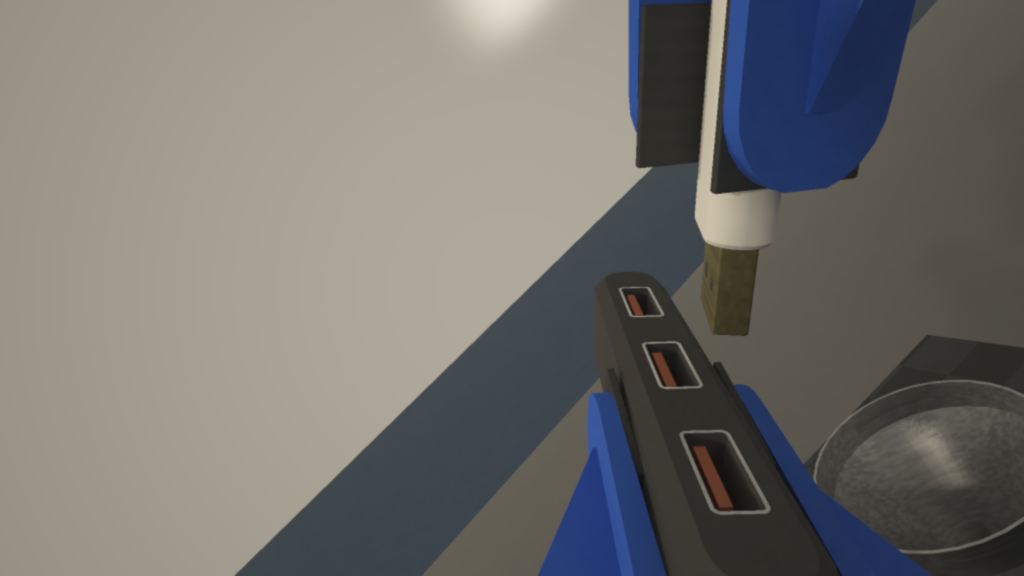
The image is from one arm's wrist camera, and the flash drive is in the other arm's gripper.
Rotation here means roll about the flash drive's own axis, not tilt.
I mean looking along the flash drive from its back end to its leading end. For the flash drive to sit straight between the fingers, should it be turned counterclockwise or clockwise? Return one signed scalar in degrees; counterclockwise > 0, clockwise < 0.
27
